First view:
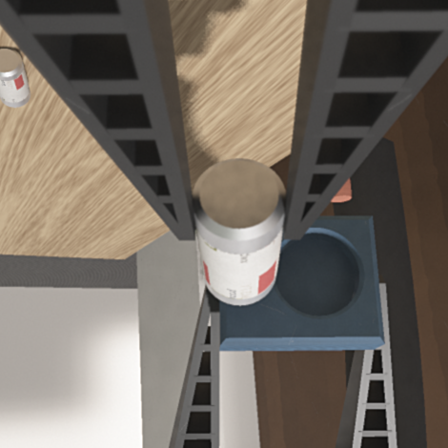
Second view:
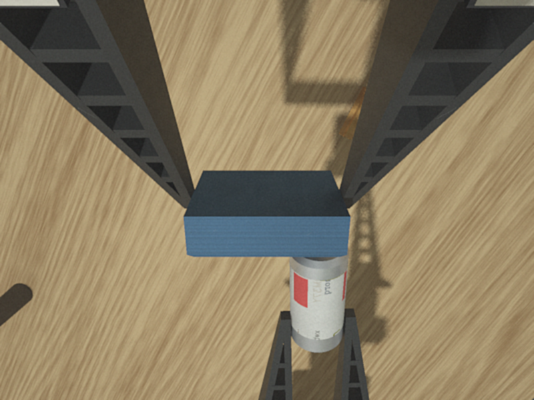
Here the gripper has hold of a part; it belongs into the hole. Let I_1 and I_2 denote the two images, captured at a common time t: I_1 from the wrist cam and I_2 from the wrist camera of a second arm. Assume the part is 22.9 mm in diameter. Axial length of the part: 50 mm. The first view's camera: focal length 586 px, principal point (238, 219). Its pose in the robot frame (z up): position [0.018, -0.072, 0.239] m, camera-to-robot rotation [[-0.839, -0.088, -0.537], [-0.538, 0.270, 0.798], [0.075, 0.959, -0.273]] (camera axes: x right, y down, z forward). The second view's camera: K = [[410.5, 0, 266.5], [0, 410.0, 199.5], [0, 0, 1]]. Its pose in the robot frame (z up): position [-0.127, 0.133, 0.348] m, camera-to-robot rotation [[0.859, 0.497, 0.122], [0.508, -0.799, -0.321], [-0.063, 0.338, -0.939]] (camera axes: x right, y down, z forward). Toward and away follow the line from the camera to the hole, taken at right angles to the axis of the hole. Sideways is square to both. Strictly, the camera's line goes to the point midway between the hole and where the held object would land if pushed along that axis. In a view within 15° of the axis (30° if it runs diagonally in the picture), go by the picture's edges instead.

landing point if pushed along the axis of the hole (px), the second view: (320, 229)
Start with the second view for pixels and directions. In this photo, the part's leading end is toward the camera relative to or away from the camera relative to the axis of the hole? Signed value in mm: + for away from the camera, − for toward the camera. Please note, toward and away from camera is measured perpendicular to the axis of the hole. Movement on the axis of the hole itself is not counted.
-0.4
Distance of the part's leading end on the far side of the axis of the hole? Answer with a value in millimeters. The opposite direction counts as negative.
-0.4
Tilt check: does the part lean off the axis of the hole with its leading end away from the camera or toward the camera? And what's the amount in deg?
toward, 7.7°
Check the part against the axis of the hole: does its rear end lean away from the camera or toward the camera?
away
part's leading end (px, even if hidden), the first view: (239, 272)
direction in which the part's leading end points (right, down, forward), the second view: [-0.04, -0.86, -0.52]
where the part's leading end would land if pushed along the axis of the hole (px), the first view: (239, 277)
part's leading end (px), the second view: (319, 245)
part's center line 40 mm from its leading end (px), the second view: (316, 318)
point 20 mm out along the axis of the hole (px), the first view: (328, 254)
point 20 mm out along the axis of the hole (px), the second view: (252, 272)
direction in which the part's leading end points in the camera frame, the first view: [0.01, 0.46, 0.89]
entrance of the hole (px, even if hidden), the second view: (251, 227)
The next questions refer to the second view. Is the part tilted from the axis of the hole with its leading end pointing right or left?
left
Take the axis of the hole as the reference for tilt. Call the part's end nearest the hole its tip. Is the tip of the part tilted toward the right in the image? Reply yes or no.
no
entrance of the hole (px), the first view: (317, 272)
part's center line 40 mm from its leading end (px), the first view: (239, 212)
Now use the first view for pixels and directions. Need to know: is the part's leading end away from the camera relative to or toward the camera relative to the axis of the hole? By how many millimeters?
toward, 11.8 mm
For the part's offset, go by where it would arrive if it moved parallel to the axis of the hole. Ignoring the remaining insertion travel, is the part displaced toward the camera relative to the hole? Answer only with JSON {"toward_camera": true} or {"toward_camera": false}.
{"toward_camera": true}
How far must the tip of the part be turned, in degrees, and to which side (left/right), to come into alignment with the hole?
5.0 degrees, left
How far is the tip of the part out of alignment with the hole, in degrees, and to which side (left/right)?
5.0 degrees, right
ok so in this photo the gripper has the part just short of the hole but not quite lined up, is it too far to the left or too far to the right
too far to the left
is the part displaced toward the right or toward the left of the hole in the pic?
toward the left
